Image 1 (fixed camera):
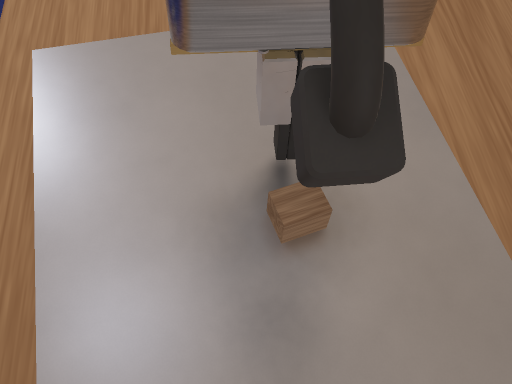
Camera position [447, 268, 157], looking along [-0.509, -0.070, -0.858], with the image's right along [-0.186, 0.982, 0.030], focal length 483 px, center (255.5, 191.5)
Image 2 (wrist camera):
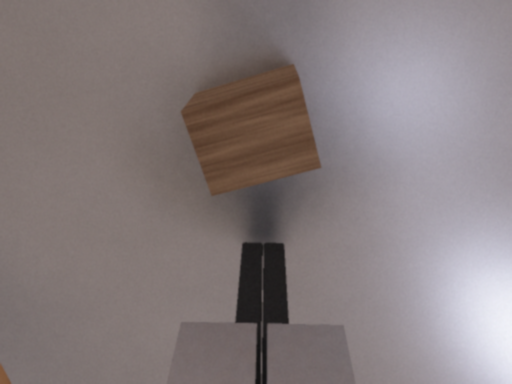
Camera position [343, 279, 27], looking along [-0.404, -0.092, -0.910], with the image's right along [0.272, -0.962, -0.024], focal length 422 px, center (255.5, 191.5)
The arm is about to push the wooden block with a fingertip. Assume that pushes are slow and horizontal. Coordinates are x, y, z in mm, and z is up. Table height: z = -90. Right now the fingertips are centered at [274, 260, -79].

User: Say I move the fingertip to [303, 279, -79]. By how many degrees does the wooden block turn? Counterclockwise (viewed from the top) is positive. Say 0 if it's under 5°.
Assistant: -31

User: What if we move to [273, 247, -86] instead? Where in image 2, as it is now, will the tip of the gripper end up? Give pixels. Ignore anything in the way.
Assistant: [301, 264]

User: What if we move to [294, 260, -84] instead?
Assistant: [281, 199]

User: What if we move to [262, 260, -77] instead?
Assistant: [251, 299]

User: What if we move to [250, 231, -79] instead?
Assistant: [326, 343]

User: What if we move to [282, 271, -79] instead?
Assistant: [235, 231]
